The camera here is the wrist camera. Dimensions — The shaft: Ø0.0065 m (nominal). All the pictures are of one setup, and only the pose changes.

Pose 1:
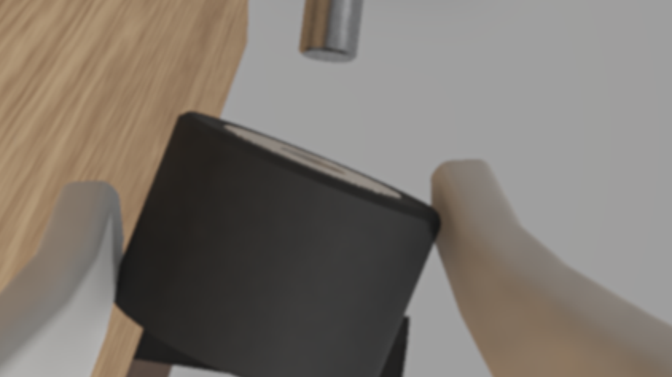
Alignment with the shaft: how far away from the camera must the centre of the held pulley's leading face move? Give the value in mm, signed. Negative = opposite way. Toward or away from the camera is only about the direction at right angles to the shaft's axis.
4.0

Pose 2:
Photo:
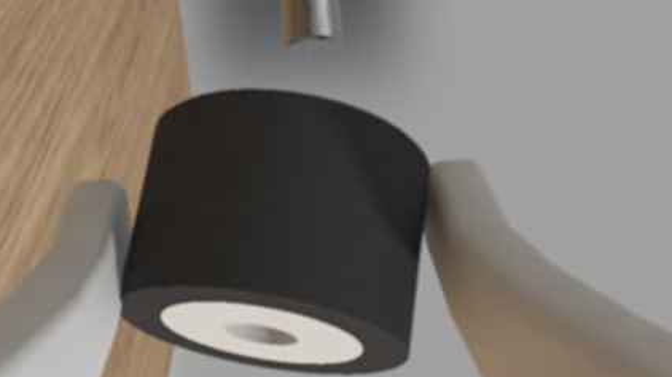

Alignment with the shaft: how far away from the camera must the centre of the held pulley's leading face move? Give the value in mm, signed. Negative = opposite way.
-0.1

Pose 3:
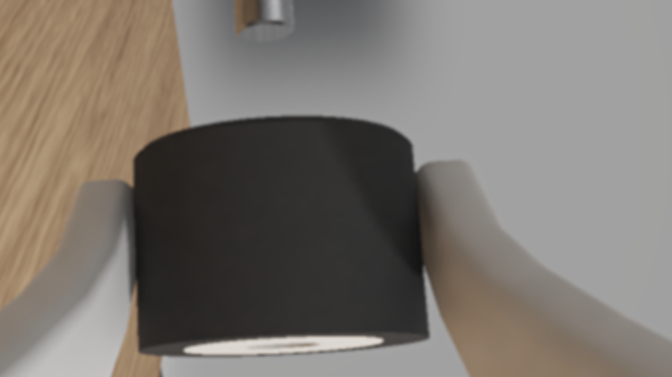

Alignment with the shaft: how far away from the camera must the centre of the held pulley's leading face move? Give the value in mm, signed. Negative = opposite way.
0.0

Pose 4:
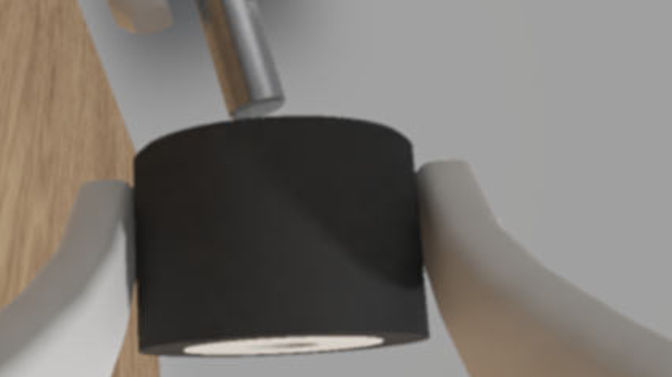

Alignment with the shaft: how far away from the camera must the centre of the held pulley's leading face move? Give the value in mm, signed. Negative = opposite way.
-0.6

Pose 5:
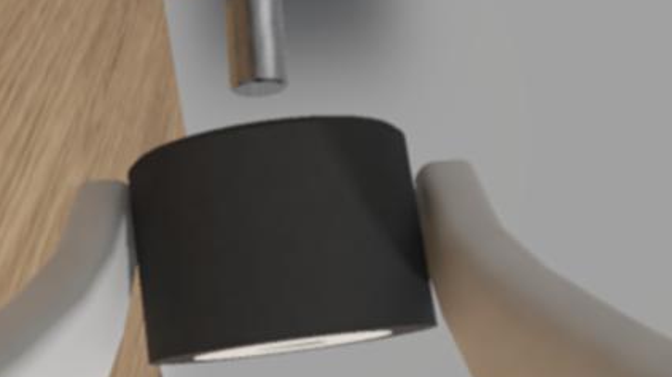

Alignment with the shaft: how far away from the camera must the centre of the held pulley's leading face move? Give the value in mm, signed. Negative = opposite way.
2.9

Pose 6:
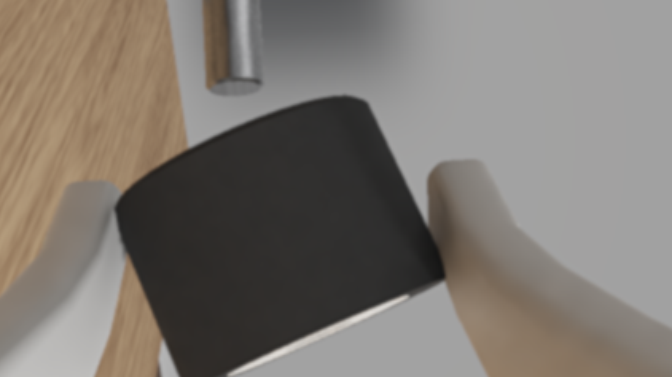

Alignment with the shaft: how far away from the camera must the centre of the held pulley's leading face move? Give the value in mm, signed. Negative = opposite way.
1.9

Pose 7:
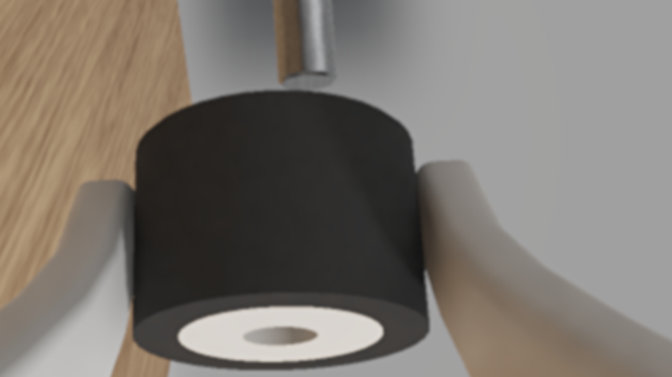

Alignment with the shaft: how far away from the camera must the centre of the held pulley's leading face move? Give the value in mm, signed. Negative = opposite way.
0.4

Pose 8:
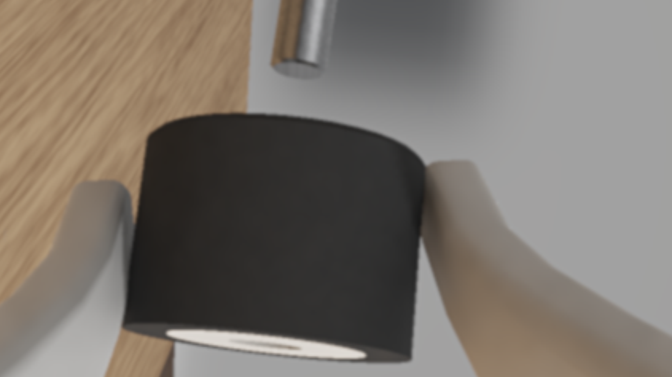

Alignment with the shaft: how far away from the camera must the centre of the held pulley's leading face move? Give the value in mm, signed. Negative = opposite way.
6.2
